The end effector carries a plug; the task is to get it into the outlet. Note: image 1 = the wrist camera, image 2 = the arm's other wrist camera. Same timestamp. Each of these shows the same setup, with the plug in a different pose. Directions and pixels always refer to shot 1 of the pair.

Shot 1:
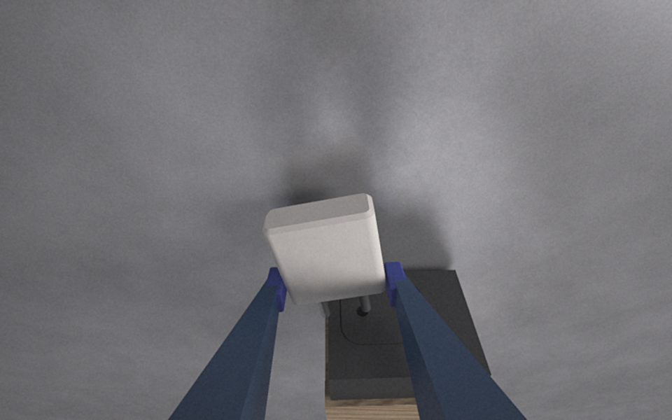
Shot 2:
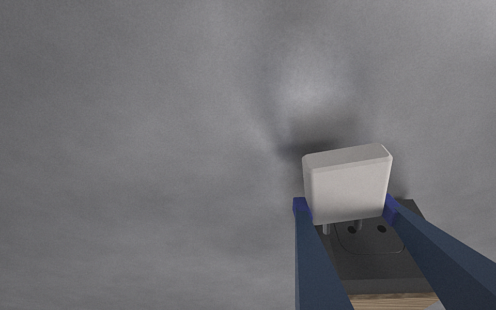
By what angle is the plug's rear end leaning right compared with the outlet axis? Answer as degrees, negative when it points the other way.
-10.8

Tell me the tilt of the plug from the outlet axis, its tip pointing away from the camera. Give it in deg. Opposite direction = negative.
-6.2
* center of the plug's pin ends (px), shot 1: [346, 311]
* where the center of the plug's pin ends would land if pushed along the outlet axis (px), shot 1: [346, 314]
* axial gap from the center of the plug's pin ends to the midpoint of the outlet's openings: 3.0 mm

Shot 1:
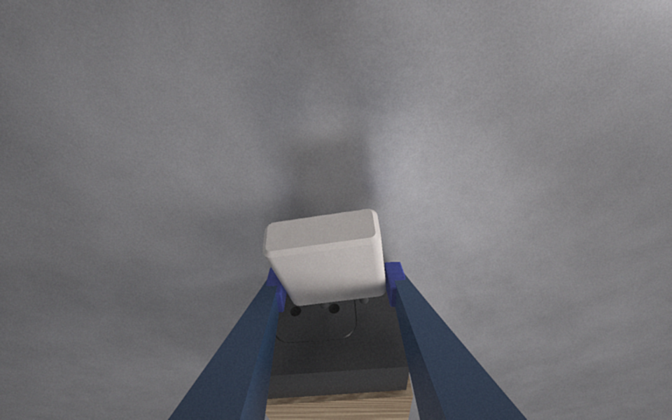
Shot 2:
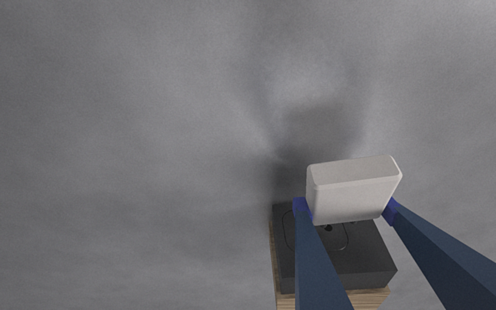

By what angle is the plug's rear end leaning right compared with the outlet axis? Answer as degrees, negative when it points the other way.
-6.3

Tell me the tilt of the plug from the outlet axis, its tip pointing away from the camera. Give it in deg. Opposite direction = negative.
7.7
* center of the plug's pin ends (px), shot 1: [344, 302]
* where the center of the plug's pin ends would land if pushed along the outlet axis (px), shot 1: [344, 309]
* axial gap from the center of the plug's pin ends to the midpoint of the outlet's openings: 5.8 mm

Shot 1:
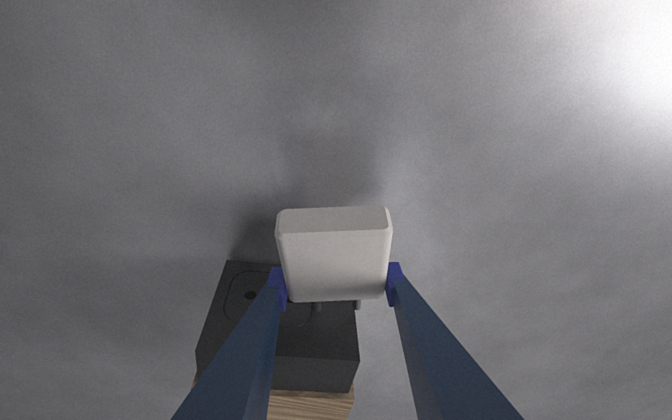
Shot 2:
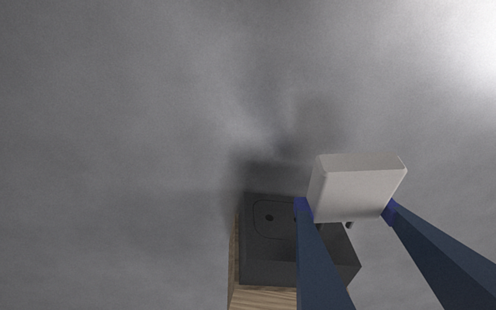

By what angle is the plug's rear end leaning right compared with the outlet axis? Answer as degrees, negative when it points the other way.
-10.6

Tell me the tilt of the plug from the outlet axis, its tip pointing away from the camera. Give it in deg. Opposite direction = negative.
10.8
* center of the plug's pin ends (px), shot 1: [337, 307]
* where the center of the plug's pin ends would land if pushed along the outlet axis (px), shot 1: [336, 311]
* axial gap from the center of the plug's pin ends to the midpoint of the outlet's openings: 2.5 mm

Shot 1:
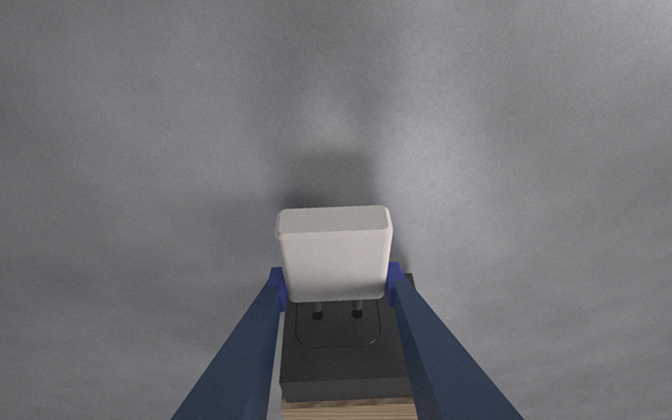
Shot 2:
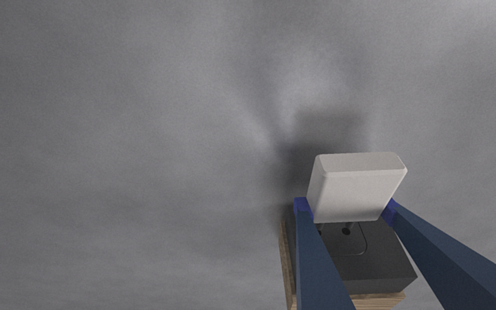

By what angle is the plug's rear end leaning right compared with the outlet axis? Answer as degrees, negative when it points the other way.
0.0

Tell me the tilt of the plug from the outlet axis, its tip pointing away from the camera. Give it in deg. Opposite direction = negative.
0.0
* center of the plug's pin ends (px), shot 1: [337, 307]
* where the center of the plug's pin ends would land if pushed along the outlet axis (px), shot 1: [337, 314]
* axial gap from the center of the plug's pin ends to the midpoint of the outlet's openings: 6.2 mm

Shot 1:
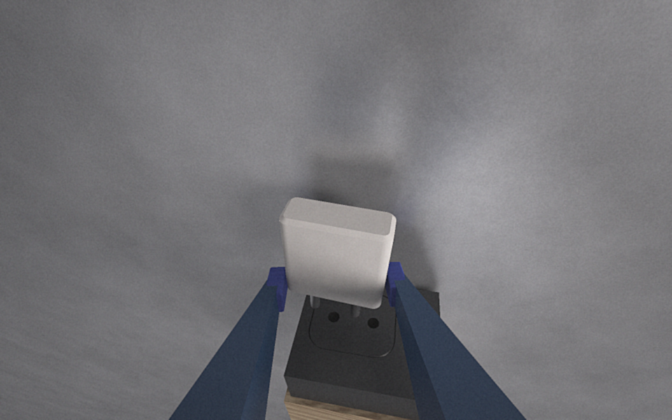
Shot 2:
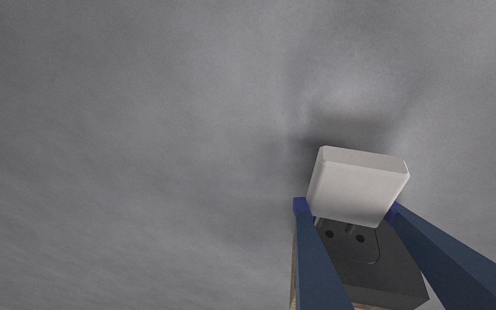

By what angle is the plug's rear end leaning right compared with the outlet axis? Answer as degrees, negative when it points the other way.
2.6

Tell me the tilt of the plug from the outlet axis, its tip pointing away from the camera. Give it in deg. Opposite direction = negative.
-2.6
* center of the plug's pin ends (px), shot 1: [334, 309]
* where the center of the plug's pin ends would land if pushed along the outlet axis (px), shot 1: [335, 316]
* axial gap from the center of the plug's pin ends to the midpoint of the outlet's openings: 6.4 mm
